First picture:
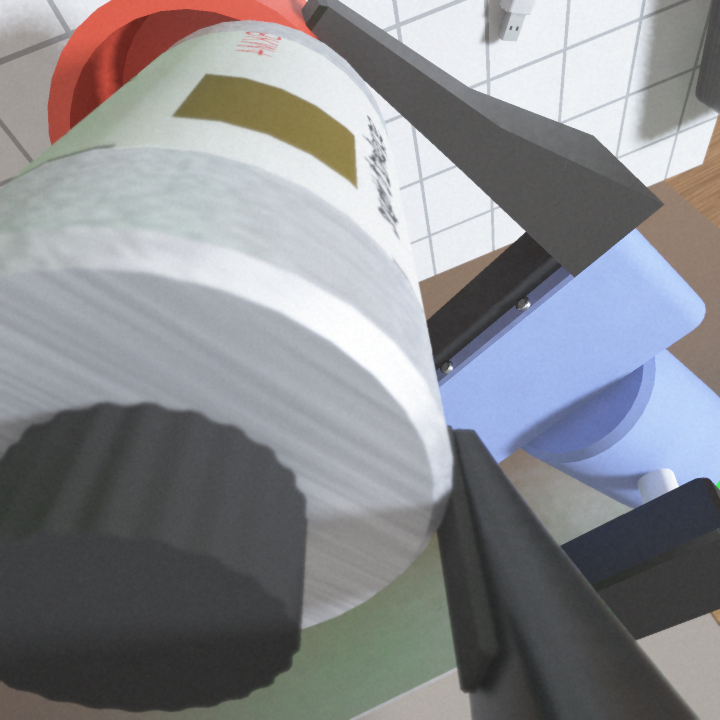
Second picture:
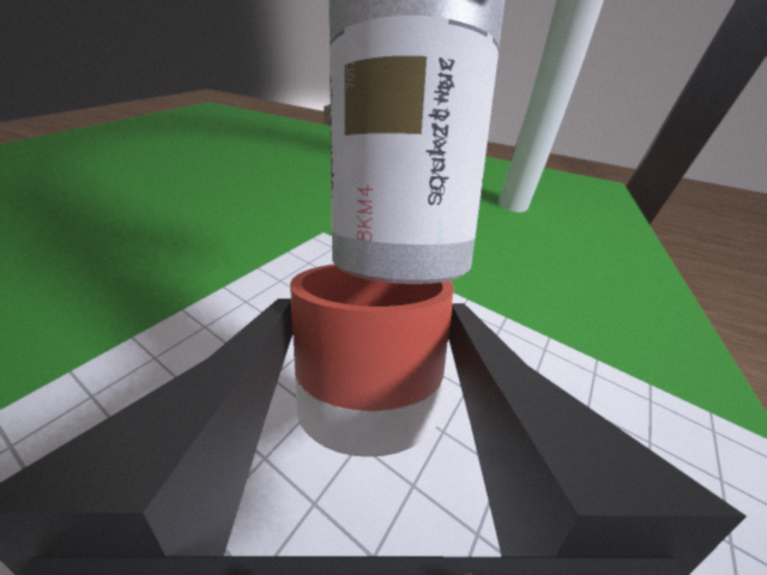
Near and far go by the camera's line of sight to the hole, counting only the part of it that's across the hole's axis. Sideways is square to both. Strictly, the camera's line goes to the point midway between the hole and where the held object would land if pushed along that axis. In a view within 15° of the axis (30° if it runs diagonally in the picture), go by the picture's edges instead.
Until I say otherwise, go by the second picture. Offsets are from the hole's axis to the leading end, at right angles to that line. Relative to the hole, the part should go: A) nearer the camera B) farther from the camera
B
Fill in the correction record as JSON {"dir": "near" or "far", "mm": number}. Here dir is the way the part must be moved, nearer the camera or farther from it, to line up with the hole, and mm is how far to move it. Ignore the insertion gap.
{"dir": "far", "mm": 8.2}
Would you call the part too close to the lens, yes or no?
Yes
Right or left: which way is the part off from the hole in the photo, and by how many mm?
Right, 11.5 mm
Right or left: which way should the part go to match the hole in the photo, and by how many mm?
Left, 11.5 mm
